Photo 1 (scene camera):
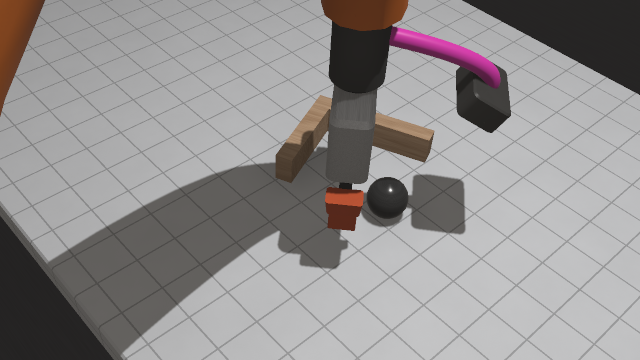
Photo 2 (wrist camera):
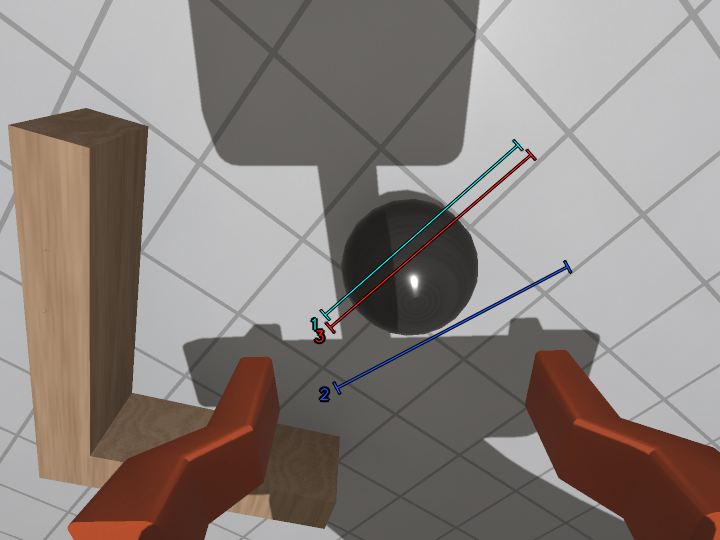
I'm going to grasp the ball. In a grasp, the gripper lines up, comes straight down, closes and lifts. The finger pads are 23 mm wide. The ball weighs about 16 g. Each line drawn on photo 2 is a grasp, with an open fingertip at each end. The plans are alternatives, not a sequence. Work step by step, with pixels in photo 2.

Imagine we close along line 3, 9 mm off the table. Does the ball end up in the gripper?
Open fingertips: [330, 327] and [531, 154]
Way in: clear.
The fingers overlap it by 28 mm from their tips.
Width at the pads: 36 mm
Once gripped, the pads press on it head-on.
Weight: about 16 g
Center of mass: [408, 267], 3 mm horizontally from the middle of where it's gripped
The pads can hold that.
Answer: Yes

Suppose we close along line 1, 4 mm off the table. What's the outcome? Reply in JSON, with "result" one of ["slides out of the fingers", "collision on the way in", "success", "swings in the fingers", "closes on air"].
Open fingertips: [325, 314] and [517, 145]
Way in: clear.
The fingers overlap it by 33 mm from their tips.
Width at the pads: 36 mm
Once gripped, the pads press on it head-on.
Weight: about 16 g
Center of mass: [408, 267], 1 mm horizontally from the middle of where it's gripped
The pads can hold that.
Answer: {"result": "success"}
